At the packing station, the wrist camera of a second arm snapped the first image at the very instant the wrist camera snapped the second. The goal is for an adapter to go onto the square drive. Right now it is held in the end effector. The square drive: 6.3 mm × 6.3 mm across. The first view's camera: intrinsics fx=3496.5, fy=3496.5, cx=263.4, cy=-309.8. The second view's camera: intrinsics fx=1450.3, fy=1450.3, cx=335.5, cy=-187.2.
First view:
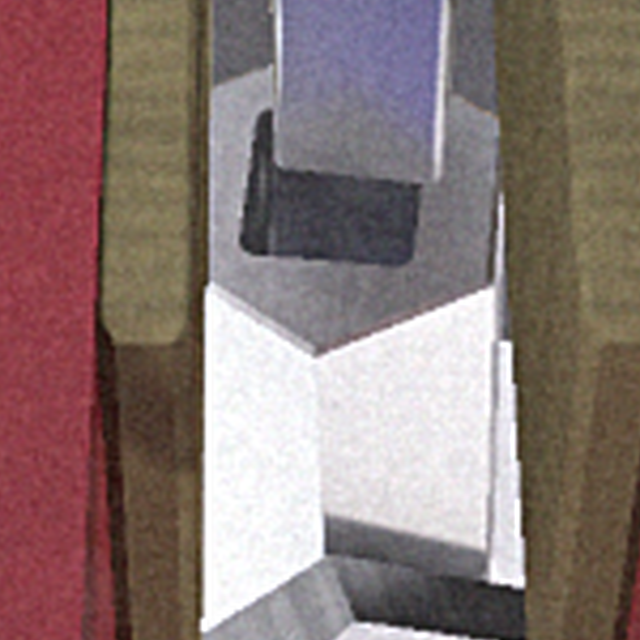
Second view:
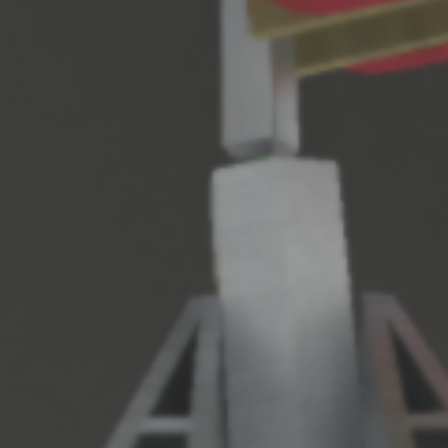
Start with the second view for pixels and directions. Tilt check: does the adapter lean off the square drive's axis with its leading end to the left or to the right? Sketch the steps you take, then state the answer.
Leading end at [272, 174]
20 mm back along its center line: [288, 373]
If it were straight, that would be at [277, 374]
The difference has a component of 10.8 px to the right
At about 10.06 px/mm, that's 10.8 / 10.06 = 1.1 mm
Its tail end leans asin(1.1 / 20) = 3° that way, so its leading end points to the left
So: left
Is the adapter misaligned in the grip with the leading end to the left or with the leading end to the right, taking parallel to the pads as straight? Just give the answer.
left
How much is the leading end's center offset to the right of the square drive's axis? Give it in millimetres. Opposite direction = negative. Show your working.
Leading end at [272, 174], square drive at [261, 160]
Gap along the axis ≈ 2.1 mm
Pushed straight on, it lands at [271, 155]
Its miss has a component of 10.6 px to the right
Scale that way ≈ 9.32 px/mm
Offset = 10.6 / 9.32 = 1.1 mm
So: +1.1
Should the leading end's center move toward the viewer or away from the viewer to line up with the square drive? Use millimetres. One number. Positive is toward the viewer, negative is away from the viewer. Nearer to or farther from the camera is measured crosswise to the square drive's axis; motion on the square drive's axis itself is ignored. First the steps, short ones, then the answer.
The second view: leading end at [272, 174], square drive at [261, 160]
The first view: leading end at [333, 186], square drive at [365, 121]
Let g be the gap along the axis, d the offset away from the second view's camera, and s the offset to the right in the second view
s ≈ 1.1 mm
In the second view it looks 1.5 mm out along the axis: 0.96 g + 0.27 d = 1.5
In the first view it looks -1.2 mm across the axis (right is positive): 0.93 d + 0.36 s = -1.2
Solving: g = 2.0 mm, d = -1.7 mm
So: -1.7
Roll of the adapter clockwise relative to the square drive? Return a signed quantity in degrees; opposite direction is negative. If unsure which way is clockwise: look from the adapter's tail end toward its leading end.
+1
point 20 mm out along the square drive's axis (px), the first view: [360, 362]
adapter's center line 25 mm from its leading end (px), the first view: [345, 494]
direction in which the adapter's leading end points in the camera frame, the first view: [-0.04, -0.65, -0.76]
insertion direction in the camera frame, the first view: [-0.01, -0.61, -0.79]
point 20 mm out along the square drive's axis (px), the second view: [265, 355]
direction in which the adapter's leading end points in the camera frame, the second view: [-0.10, -0.87, 0.48]
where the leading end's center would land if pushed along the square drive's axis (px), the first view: [334, 158]
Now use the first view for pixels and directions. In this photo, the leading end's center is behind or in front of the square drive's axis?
in front
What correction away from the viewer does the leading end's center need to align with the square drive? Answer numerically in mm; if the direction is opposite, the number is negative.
+1.7
